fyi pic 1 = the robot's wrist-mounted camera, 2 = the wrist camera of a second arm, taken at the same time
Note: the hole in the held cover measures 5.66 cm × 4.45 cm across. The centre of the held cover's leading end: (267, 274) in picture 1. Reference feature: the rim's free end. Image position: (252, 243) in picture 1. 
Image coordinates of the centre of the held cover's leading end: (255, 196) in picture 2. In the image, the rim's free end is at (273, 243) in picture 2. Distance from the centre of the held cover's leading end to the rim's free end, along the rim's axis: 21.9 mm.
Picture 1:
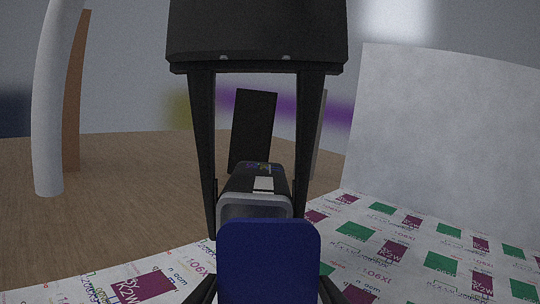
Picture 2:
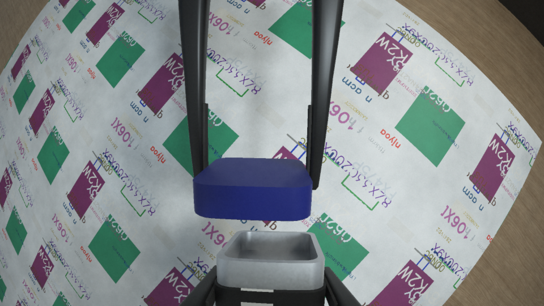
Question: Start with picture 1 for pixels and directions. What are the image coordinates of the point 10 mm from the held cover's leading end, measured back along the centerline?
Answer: (267, 281)
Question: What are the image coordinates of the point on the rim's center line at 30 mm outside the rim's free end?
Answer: (249, 272)
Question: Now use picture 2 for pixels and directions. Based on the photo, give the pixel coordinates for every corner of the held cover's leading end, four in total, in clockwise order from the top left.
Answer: (219, 179), (299, 181), (313, 221), (189, 217)
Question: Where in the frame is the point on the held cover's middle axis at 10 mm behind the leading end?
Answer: (255, 176)
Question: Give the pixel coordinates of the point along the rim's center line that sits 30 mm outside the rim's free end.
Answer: (274, 180)
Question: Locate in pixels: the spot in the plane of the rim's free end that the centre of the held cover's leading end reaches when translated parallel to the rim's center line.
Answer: (255, 239)
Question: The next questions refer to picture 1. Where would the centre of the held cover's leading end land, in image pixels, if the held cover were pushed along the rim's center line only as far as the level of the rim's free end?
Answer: (267, 253)
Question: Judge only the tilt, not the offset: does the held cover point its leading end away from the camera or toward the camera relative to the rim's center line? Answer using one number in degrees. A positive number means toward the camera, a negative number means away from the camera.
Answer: -12.7
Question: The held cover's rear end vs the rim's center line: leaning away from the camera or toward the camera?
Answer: toward
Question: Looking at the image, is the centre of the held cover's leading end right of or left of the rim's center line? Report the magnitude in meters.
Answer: right, 0.0092 m
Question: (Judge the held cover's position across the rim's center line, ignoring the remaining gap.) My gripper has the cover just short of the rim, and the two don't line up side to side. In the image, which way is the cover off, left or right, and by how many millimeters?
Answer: Right, 9.2 mm
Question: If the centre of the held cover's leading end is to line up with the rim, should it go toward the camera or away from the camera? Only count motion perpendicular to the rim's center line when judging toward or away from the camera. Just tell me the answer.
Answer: toward
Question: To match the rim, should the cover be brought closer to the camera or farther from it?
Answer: Closer
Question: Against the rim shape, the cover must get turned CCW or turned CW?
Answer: CW
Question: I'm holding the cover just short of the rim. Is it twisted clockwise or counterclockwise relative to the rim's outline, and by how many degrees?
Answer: Counterclockwise, 2.9 degrees.
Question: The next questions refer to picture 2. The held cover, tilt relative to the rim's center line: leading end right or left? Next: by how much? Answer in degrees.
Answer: left, 0.1°
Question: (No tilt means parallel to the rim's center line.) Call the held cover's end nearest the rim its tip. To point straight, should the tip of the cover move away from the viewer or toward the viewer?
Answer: toward
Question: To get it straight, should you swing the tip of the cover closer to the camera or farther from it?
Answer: closer
